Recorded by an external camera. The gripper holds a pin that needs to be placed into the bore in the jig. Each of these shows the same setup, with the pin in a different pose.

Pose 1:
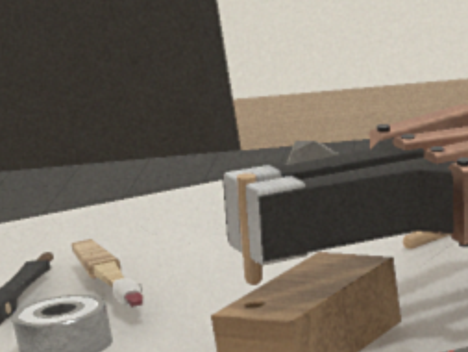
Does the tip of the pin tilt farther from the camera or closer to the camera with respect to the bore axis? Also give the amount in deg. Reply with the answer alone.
Farther, 2°
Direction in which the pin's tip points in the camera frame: [-0.02, 0.91, 0.41]

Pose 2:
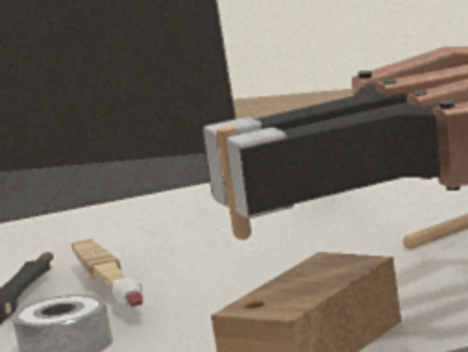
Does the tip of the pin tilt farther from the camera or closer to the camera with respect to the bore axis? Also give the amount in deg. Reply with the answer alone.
0°
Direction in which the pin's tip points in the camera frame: [0.07, 0.92, 0.39]
